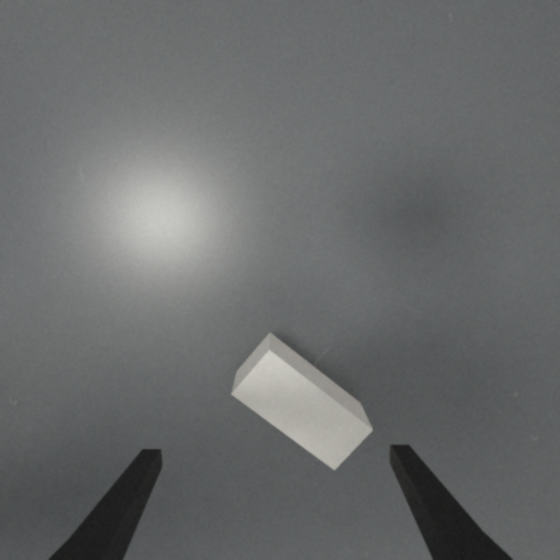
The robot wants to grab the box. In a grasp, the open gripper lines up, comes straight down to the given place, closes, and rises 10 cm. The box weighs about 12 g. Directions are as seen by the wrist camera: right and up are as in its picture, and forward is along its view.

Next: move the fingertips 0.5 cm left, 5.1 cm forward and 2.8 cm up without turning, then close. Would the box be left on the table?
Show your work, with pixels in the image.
Open fingertips: [188, 345] and [345, 343]
Their height above the table: 1.6 cm
Way in: clear.
The fingers overlap it by 0.8 cm from their tips.
They meet a corner or a slope.
That's too steep for friction to hold.
Answer: Yes.
